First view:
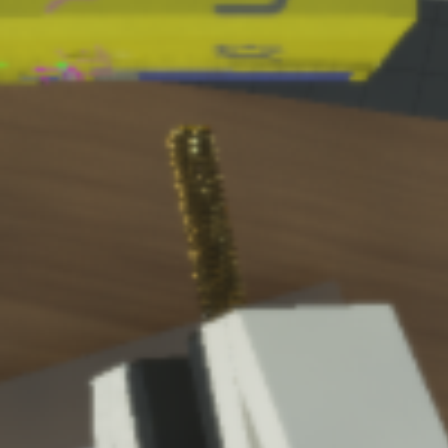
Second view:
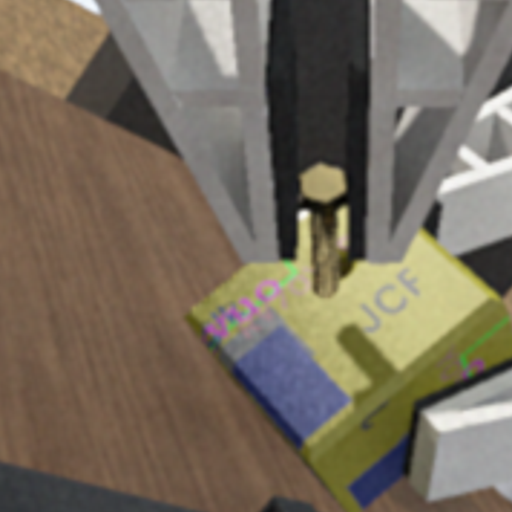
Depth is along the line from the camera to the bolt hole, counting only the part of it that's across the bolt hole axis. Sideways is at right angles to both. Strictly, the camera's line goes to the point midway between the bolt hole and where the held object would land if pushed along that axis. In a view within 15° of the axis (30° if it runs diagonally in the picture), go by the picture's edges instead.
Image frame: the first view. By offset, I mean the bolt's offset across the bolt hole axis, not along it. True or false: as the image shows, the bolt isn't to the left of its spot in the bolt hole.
True

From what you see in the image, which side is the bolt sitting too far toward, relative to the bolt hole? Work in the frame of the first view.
The right

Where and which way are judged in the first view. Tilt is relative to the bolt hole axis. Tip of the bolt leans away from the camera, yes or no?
Yes

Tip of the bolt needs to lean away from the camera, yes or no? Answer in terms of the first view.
No

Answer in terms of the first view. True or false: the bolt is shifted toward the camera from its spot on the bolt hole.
False

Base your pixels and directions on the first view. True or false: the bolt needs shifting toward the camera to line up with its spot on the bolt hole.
True

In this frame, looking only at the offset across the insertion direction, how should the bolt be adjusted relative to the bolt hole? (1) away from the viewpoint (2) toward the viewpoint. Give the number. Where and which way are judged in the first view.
2

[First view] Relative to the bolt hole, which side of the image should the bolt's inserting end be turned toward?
Right
